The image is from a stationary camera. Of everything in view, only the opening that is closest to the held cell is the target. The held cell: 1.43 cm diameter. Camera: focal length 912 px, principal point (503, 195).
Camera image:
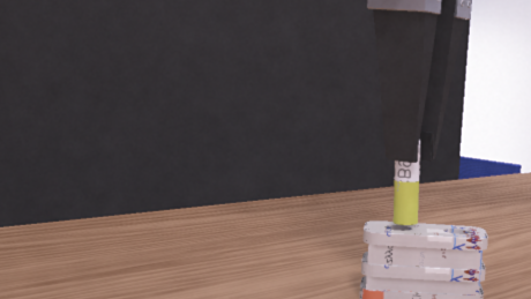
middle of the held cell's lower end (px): (405, 223)
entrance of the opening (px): (398, 227)
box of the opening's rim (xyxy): [384, 225, 412, 230]
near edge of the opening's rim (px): (398, 230)
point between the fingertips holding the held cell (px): (410, 160)
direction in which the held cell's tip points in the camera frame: [-0.05, 0.99, 0.15]
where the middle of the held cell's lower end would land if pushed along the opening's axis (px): (405, 226)
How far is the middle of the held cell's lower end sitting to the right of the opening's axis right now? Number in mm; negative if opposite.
4
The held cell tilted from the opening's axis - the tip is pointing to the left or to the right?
right
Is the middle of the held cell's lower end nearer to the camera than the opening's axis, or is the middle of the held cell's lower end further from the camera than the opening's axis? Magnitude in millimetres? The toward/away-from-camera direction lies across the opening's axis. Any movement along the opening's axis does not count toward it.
Can't tell exactly from this view: somewhere between 6 mm nearer and 10 mm further. I'd look again from closer, or from another side.
